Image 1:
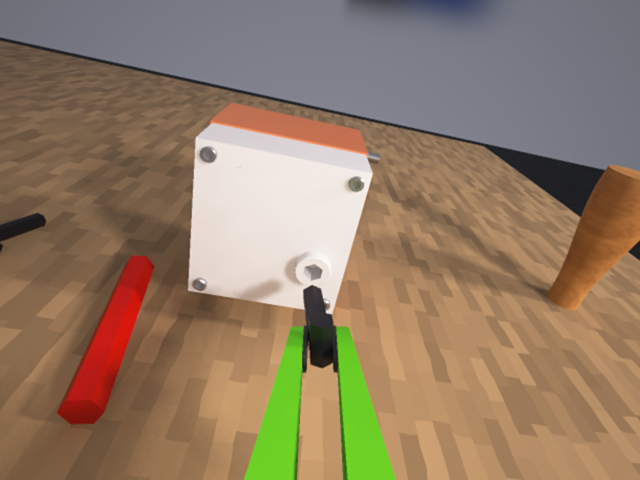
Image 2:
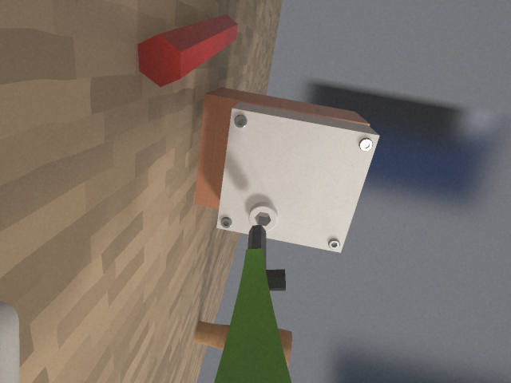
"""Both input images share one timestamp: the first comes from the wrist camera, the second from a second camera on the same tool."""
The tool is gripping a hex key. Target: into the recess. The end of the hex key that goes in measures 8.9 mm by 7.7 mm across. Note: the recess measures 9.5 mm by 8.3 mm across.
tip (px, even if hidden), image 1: [312, 293]
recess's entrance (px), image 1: [312, 272]
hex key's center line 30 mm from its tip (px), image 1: [319, 339]
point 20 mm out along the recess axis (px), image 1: [311, 300]
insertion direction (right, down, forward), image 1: [0.00, -0.49, 0.87]
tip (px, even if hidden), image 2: [257, 230]
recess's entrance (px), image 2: [262, 219]
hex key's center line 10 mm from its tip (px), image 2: [257, 242]
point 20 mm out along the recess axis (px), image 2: [259, 238]
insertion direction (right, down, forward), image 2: [0.11, -0.39, 0.91]
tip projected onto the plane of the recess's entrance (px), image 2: [259, 218]
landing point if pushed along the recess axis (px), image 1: [312, 275]

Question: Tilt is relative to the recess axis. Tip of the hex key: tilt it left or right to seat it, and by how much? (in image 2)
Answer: Right by 6°

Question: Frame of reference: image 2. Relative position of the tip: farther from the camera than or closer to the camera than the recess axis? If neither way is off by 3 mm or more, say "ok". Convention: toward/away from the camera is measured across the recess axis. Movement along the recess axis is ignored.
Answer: ok

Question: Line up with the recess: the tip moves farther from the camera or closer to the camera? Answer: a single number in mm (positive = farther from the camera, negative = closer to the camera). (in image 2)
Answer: -0.3

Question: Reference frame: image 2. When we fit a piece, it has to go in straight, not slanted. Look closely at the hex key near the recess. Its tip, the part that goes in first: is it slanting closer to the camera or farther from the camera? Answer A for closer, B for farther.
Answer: A

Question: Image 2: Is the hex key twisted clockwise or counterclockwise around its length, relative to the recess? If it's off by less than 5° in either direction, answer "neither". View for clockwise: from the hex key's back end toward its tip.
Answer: counterclockwise

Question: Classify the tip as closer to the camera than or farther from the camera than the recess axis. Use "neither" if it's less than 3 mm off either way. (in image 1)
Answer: neither

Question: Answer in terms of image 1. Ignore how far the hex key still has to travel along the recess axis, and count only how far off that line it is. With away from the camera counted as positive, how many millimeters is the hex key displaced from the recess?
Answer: 1.7 mm
